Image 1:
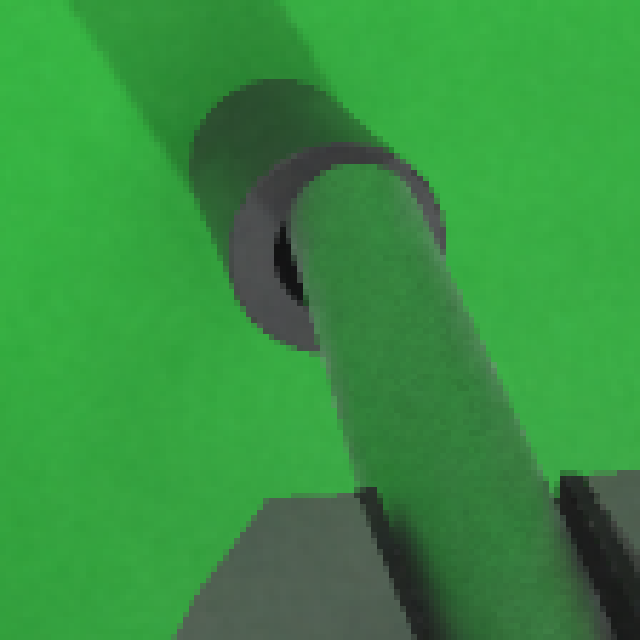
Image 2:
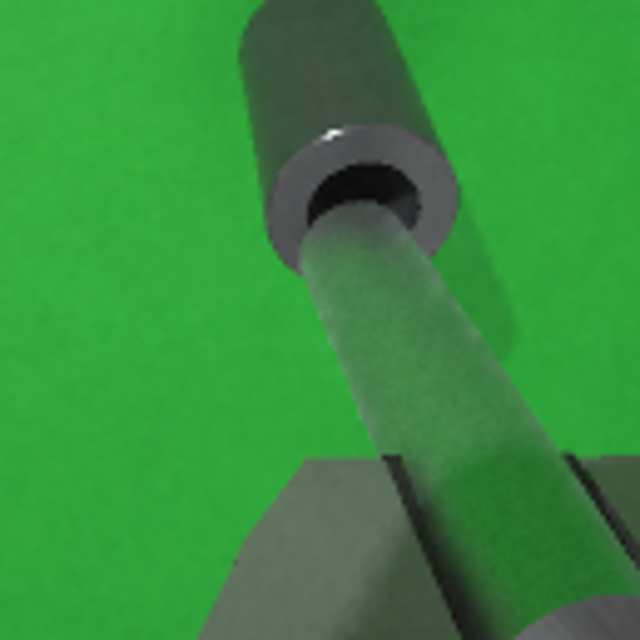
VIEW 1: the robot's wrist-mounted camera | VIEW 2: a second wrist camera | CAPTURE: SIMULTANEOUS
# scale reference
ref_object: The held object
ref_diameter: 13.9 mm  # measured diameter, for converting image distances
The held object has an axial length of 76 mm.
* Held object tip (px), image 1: (353, 222)
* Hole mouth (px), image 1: (338, 251)
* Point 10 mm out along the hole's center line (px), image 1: (358, 278)
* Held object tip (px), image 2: (355, 255)
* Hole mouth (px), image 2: (363, 212)
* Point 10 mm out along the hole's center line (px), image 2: (377, 260)
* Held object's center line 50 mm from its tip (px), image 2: (474, 474)
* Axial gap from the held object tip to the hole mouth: 3.2 mm
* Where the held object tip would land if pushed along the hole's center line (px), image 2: (351, 240)
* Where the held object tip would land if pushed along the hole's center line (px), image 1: (347, 214)

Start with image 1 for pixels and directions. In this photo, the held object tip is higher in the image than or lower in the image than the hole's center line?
Higher

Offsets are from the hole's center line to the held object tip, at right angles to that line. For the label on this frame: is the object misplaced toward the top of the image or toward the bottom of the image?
Top

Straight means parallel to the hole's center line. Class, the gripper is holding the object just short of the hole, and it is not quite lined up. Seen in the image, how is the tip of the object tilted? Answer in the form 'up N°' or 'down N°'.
up 13°

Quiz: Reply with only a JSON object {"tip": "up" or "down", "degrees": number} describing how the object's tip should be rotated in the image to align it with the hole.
{"tip": "down", "degrees": 13}
